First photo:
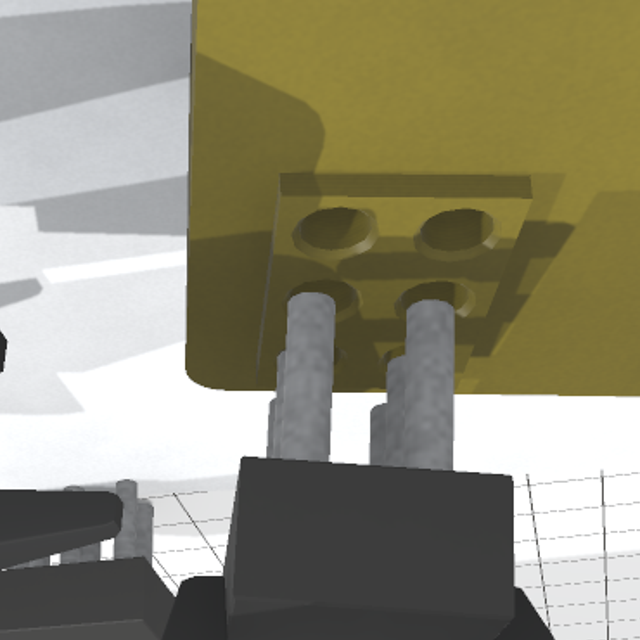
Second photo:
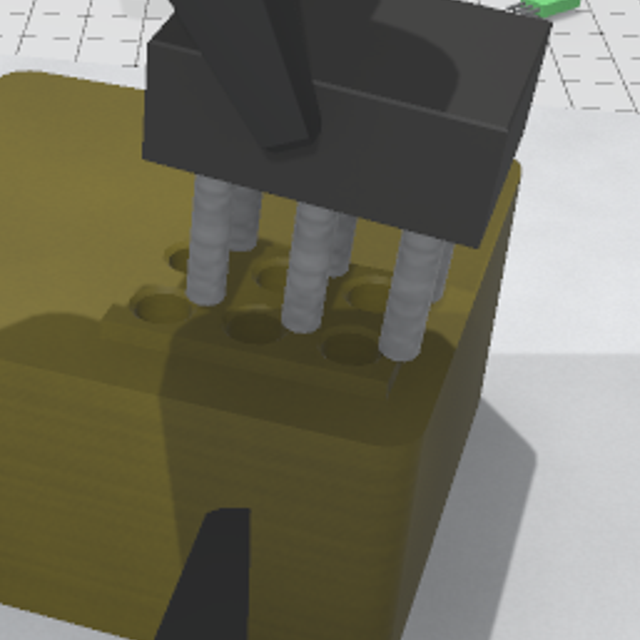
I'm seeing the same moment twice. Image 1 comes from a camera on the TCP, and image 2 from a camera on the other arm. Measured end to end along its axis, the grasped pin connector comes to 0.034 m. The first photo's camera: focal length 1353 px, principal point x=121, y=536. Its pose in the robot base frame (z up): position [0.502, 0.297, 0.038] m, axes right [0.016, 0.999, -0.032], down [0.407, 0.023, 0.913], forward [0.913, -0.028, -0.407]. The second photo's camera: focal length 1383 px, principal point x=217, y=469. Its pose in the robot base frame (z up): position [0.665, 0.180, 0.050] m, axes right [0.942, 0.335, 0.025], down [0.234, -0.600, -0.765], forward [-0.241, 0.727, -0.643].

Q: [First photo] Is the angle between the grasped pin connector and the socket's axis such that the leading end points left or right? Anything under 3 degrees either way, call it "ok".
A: Right
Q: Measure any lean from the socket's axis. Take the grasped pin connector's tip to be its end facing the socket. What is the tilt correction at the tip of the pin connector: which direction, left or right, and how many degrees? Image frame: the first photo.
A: Left, 4°
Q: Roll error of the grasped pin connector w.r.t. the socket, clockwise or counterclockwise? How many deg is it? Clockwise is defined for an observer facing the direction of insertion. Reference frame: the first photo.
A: 0 degrees
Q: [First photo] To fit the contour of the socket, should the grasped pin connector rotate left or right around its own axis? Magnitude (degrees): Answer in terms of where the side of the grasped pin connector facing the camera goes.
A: 0 degrees
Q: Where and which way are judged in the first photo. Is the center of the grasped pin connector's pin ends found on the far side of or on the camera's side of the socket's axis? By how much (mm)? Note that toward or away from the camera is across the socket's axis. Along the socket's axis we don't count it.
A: Far side, 5.7 mm
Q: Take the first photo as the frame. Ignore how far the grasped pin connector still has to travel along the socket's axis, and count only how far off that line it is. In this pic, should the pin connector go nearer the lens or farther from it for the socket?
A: Nearer
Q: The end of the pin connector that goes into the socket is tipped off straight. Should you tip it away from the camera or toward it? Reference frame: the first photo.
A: away
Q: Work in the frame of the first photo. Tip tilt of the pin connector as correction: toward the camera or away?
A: As correction, the tip should be tilted 4° away from the camera.
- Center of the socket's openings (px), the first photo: x=378, y=303
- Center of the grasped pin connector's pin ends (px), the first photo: x=354, y=361
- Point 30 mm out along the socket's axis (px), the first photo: x=392, y=561
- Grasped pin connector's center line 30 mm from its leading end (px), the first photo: x=346, y=622
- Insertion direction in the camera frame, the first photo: [0.03, -0.91, 0.41]
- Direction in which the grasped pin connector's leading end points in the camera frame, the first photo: [0.09, -0.94, 0.33]
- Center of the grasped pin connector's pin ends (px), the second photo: x=315, y=292
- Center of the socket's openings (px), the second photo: x=270, y=298
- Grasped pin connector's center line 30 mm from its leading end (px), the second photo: x=352, y=65
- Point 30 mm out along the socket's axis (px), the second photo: x=284, y=69
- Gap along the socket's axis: 3.5 mm
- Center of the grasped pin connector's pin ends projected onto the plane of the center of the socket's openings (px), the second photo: x=313, y=316
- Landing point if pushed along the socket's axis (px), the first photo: x=353, y=334
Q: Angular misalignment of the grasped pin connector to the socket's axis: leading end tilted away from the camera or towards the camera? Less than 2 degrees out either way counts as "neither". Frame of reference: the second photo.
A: Away
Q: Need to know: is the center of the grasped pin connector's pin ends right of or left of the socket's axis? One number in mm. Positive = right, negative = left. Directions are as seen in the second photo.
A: 5.4
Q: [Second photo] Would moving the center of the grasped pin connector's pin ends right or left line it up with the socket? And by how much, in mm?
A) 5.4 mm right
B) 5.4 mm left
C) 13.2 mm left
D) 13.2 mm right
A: B
